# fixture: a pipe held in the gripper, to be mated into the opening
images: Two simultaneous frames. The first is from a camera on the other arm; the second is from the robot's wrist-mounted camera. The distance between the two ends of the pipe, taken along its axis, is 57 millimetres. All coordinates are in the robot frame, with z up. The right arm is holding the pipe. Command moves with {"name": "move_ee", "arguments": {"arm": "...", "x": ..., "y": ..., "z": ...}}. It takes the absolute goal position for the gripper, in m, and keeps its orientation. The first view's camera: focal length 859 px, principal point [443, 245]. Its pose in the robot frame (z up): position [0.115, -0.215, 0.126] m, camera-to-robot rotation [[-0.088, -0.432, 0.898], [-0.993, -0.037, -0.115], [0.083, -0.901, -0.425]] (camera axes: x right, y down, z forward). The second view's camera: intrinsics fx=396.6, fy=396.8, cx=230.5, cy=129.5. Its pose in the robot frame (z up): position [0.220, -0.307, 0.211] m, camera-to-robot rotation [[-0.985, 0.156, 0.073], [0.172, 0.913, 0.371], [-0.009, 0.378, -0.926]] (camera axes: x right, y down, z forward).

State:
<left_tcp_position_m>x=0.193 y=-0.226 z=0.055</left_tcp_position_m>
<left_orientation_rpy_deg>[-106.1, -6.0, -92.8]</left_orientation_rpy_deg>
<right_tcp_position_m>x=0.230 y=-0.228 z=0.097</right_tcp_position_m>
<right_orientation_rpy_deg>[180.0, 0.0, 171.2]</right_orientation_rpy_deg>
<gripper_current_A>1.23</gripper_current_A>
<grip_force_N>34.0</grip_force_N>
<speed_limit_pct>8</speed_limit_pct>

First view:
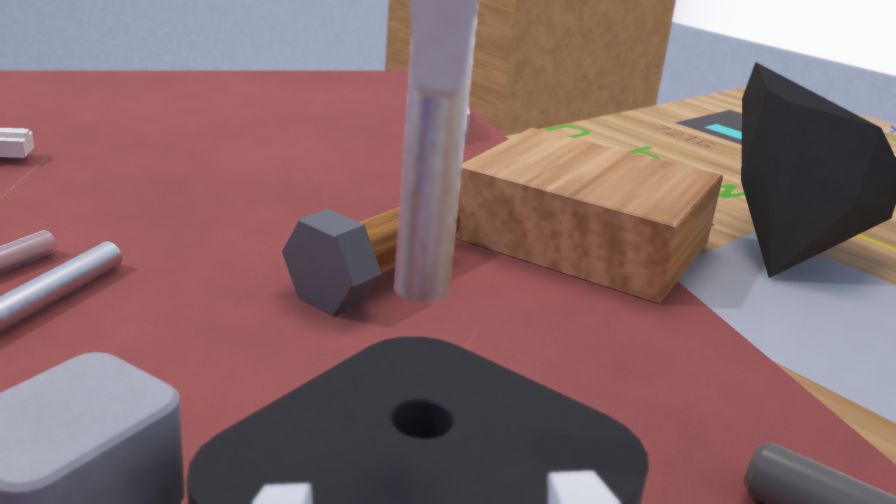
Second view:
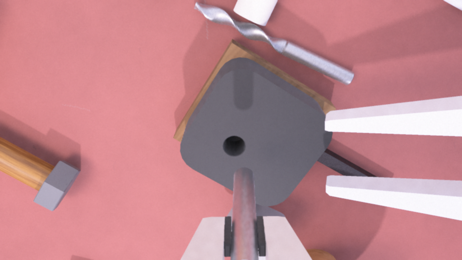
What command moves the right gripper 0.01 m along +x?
{"name": "move_ee", "arguments": {"arm": "right", "x": 0.240, "y": -0.228, "z": 0.097}}

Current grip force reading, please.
34.0 N

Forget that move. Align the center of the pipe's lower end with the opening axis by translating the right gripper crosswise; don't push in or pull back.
{"name": "move_ee", "arguments": {"arm": "right", "x": 0.234, "y": -0.230, "z": 0.097}}
